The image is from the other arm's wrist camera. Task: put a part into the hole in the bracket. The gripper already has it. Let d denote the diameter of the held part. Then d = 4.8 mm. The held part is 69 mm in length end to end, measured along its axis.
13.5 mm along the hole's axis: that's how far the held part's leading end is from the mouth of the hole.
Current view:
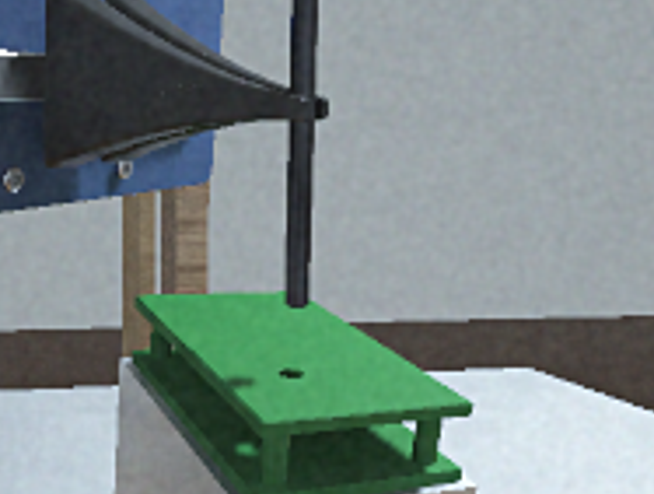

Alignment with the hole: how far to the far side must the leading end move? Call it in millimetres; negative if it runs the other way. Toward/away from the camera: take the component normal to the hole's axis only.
-0.6
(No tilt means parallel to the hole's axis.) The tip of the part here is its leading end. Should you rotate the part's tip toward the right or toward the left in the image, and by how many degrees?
Toward the left, 4.1°
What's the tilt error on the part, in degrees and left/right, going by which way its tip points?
4.1° right
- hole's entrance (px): (290, 372)
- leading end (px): (296, 305)
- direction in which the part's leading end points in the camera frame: [-0.03, 0.96, 0.29]
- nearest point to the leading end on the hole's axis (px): (296, 306)
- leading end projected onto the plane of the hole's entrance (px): (289, 371)
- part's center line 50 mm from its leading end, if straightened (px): (324, 30)
